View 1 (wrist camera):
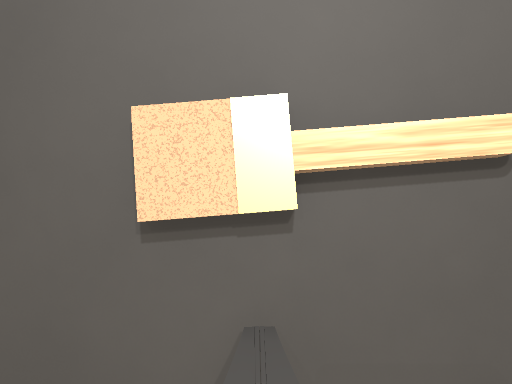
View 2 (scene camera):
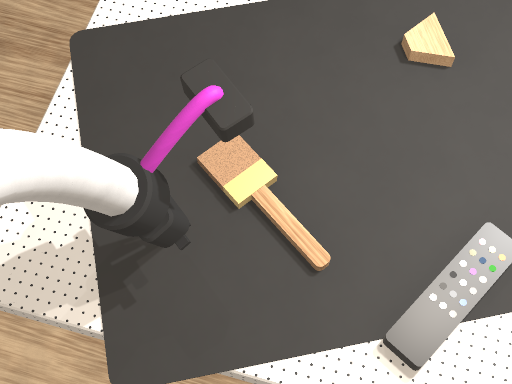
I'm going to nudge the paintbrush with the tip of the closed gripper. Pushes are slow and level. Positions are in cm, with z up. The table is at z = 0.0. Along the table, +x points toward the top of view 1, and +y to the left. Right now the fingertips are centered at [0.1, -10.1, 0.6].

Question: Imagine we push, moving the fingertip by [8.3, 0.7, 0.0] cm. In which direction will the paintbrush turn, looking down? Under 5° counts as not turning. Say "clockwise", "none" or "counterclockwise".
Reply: clockwise
